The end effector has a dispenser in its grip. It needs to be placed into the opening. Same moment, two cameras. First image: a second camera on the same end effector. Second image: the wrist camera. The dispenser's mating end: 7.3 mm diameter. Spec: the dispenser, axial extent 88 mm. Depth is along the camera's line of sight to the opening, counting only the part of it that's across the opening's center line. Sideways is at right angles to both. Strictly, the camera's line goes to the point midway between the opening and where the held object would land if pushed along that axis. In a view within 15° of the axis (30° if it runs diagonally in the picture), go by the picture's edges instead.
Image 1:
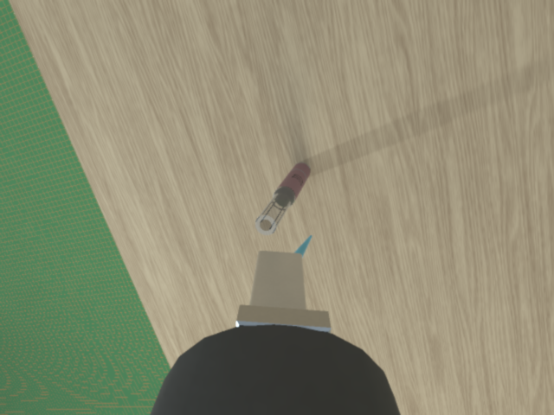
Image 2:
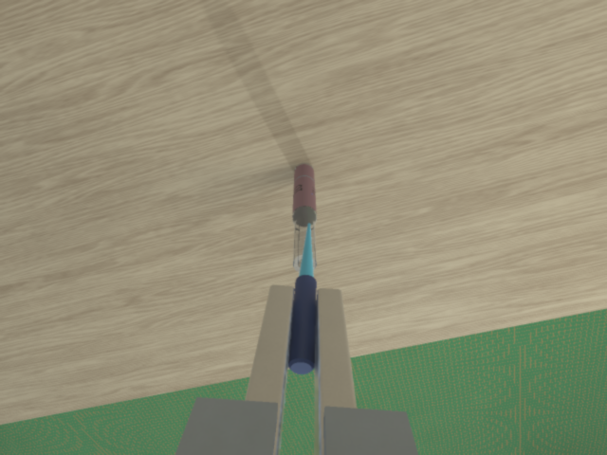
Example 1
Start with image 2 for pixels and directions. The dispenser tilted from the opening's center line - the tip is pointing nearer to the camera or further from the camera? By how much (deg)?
Nearer, 6 degrees
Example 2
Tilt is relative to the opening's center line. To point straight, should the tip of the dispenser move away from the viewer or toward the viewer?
away
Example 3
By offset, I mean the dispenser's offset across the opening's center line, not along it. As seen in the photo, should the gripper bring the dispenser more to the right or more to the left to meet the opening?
It should bring it more to the left.
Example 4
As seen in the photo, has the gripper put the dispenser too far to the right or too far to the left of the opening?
It has put it too far to the right.
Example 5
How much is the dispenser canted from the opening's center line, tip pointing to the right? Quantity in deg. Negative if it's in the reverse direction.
3
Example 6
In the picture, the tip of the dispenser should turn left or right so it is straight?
left
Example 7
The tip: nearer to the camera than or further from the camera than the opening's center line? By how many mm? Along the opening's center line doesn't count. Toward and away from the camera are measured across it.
Nearer, 30 mm
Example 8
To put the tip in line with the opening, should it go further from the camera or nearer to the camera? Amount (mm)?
Further, 30 mm
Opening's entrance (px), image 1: [265, 225]
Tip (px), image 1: [311, 236]
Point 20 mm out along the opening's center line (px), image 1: [256, 238]
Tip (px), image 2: [309, 224]
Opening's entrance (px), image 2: [304, 264]
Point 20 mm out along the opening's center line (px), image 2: [304, 286]
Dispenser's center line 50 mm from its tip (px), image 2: [305, 292]
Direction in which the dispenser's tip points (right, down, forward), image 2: [0.05, -0.61, 0.79]
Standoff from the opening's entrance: 4 mm
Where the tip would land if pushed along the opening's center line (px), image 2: [309, 220]
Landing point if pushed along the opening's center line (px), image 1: [312, 233]
